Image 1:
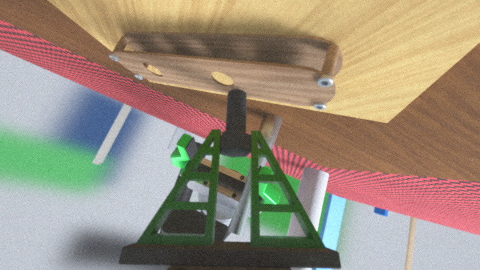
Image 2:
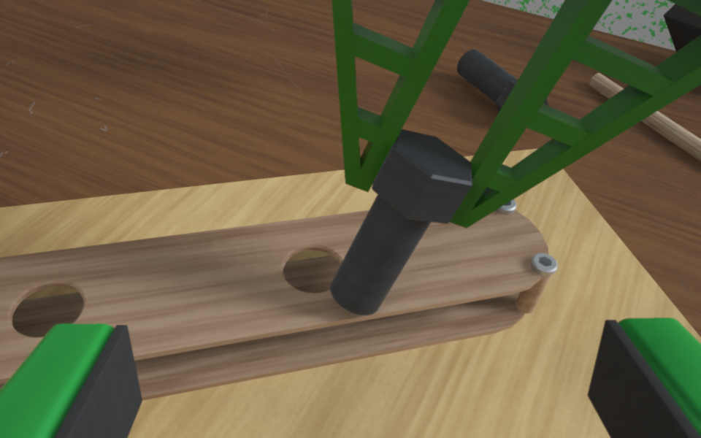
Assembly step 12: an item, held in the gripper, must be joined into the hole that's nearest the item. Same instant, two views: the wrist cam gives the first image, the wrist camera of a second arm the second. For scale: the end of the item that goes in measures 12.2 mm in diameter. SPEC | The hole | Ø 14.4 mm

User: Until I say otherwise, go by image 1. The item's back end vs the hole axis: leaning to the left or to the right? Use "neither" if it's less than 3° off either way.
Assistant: right
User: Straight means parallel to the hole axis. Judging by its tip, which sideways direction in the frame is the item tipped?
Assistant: Left
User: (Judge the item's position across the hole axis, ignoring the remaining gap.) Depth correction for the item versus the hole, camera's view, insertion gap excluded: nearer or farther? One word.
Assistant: nearer
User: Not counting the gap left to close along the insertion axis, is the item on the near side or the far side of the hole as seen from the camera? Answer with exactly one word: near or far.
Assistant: far
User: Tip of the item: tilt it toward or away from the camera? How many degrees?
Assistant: Toward, 14°
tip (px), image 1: (237, 95)
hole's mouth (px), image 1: (222, 80)
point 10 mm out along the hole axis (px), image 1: (216, 94)
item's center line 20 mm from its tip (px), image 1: (236, 123)
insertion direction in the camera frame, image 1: [0.33, -0.92, 0.22]
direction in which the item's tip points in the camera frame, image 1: [0.02, -0.92, 0.40]
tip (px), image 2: (355, 295)
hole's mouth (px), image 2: (313, 267)
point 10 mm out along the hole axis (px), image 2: (315, 238)
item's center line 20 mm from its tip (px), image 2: (393, 227)
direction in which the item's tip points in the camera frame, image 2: [-0.38, 0.76, 0.52]
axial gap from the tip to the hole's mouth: 2.3 mm
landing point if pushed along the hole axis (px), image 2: (354, 301)
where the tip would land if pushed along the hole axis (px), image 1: (238, 92)
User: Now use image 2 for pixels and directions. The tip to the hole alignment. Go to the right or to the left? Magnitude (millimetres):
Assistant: left, 10.2 mm
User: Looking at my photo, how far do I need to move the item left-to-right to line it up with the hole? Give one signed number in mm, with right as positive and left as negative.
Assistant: -10.2 mm
